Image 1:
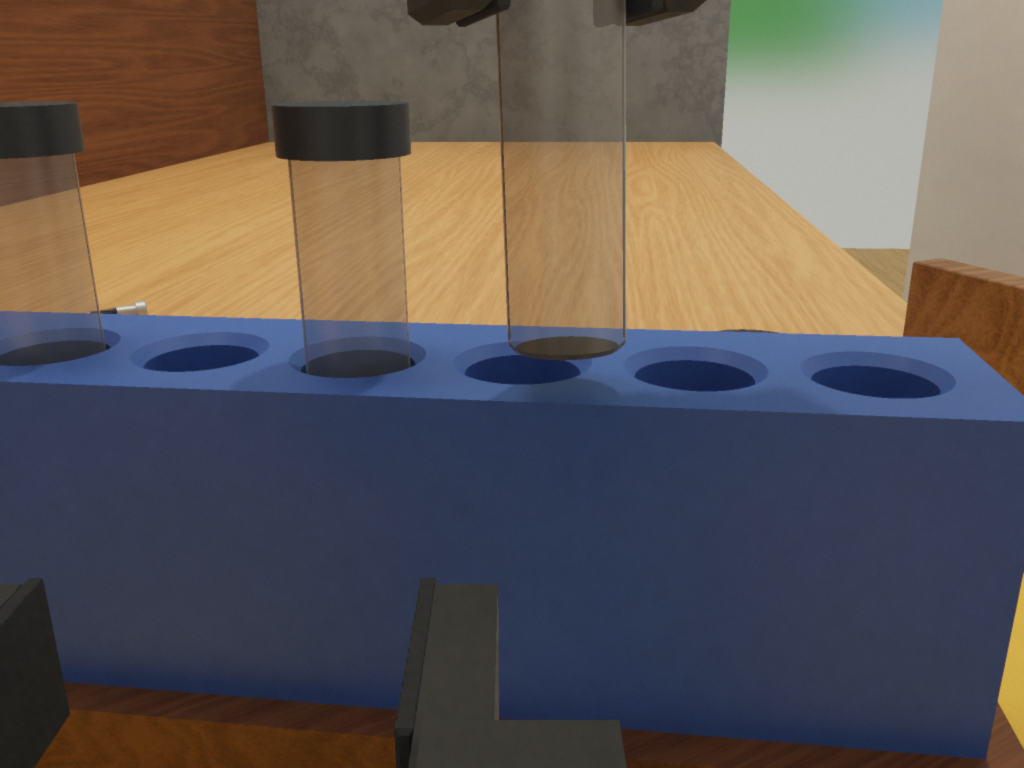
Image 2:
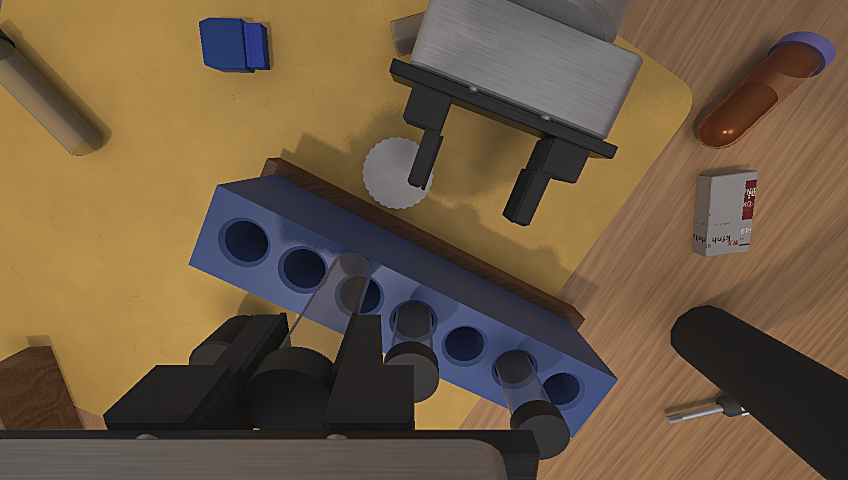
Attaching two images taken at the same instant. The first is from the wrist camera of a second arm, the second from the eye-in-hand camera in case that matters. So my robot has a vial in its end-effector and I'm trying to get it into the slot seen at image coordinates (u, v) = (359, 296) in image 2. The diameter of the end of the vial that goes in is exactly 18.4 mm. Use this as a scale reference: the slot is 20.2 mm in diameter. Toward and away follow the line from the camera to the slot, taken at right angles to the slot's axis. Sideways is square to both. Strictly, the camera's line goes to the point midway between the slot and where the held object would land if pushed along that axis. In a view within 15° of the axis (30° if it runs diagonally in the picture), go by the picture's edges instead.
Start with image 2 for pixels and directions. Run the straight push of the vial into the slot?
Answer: Not yet. Swing the vial's rear end 2° left and 4° to the near side, pivoting on its tip. Shift the vial 8.6 mm right and 14.0 mm to the far side. Then slide it straight in.
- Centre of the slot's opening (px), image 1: (522, 361)
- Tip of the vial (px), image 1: (566, 347)
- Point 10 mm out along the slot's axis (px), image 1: (522, 305)
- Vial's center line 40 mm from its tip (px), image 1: (561, 77)
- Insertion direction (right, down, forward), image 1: [0.01, 0.94, 0.33]
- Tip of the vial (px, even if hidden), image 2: (351, 270)
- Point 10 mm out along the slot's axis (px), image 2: (355, 306)
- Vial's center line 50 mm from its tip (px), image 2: (320, 337)
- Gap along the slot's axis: 7.1 mm
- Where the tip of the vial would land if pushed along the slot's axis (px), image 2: (355, 264)
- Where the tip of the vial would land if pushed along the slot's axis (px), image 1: (566, 390)
